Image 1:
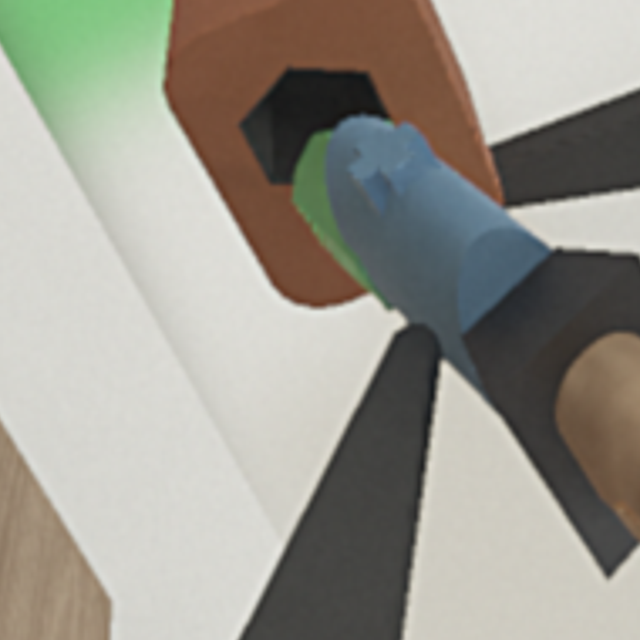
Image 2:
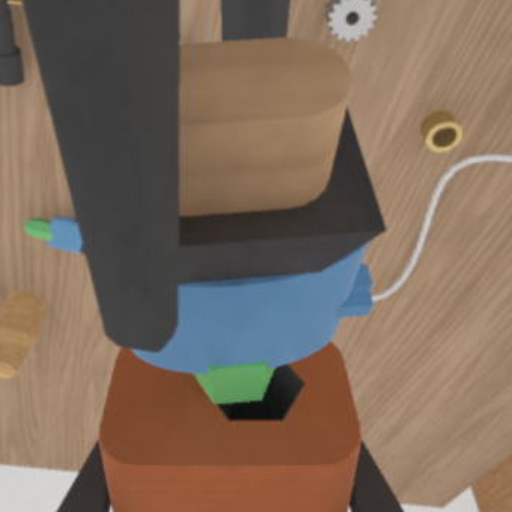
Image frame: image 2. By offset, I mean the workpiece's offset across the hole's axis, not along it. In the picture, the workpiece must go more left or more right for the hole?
More right
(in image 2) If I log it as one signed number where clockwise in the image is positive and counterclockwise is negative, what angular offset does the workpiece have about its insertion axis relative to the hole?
-5°
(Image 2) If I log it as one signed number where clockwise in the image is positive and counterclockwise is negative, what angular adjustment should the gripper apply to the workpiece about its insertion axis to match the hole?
5°
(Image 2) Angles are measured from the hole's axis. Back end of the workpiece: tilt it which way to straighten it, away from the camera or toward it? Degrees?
Away from the camera, 23°
